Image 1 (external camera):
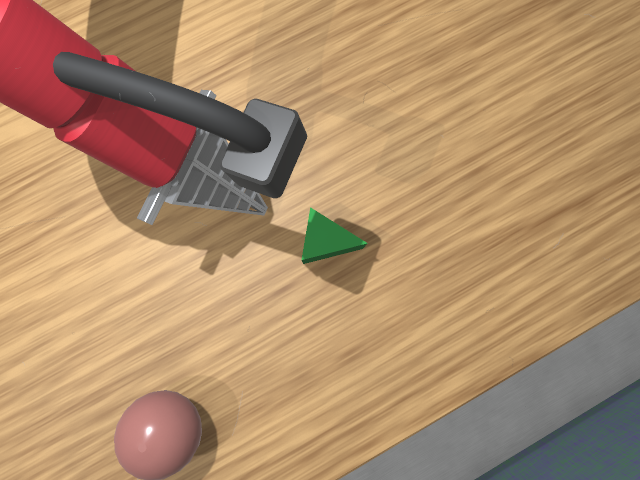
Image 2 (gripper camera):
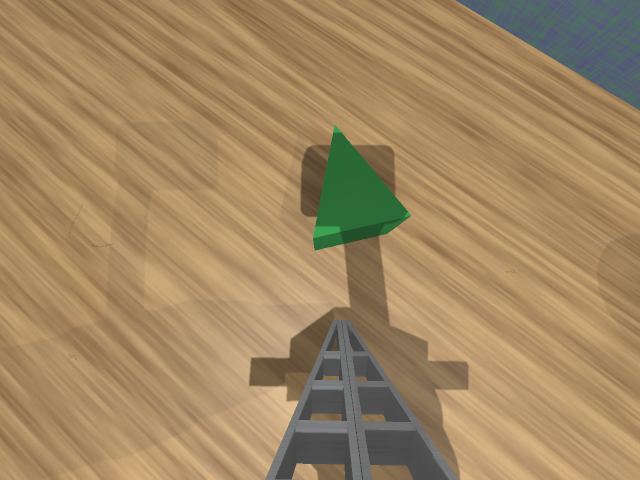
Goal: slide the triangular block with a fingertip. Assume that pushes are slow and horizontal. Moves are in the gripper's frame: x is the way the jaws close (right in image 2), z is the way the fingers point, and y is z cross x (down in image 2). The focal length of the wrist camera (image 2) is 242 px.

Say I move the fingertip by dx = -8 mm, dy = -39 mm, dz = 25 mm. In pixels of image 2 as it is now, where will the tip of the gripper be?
(323, 224)

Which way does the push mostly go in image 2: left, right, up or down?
up

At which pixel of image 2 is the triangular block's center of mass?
(347, 204)

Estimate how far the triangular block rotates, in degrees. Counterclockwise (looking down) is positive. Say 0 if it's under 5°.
-24

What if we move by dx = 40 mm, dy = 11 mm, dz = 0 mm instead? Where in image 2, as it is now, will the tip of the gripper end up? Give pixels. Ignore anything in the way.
(425, 345)

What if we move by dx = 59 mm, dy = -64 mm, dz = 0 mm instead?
(519, 183)
